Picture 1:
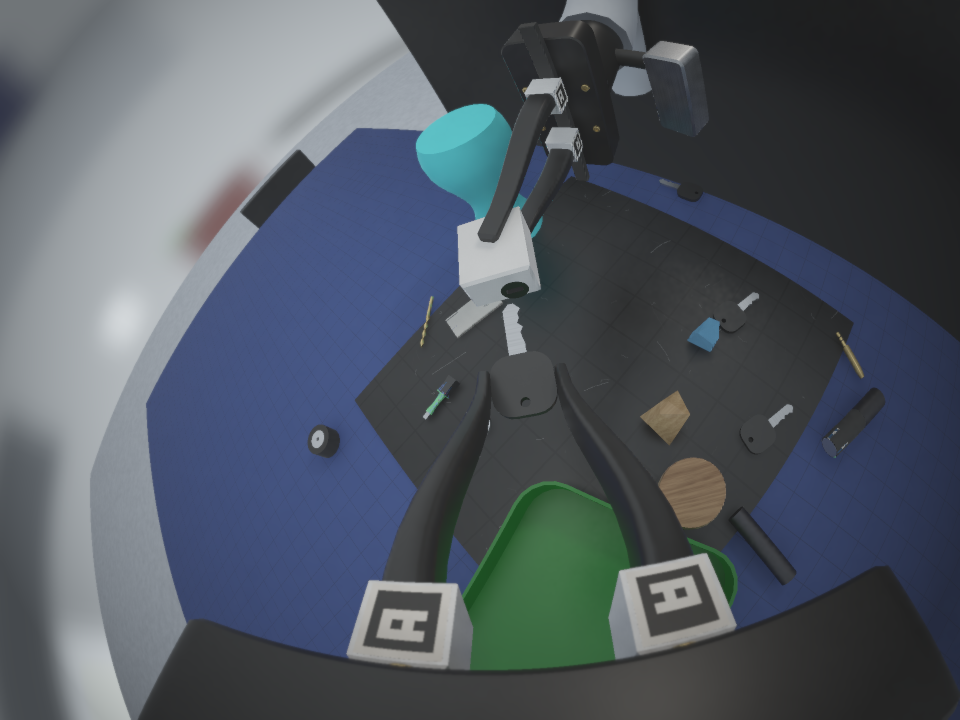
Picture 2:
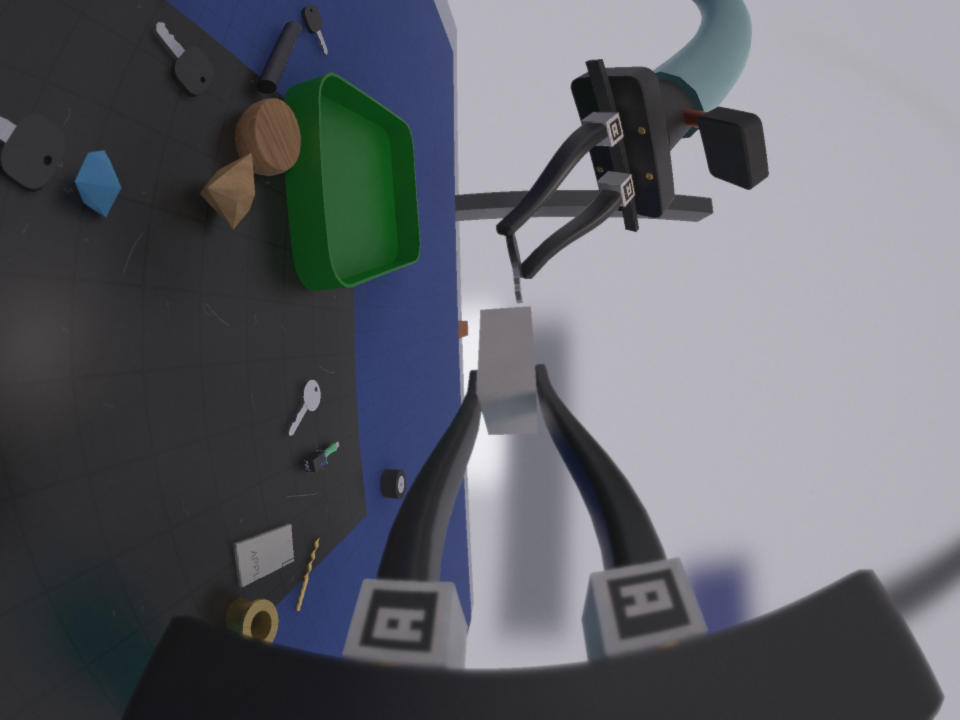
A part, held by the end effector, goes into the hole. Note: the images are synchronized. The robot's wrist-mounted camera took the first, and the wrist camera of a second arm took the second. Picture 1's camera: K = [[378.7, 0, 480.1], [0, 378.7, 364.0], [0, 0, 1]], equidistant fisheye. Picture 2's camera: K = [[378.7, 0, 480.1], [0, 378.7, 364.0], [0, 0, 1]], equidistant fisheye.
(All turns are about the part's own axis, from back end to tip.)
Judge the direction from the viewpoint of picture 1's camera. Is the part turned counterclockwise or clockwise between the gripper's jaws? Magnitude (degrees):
counterclockwise, 7°
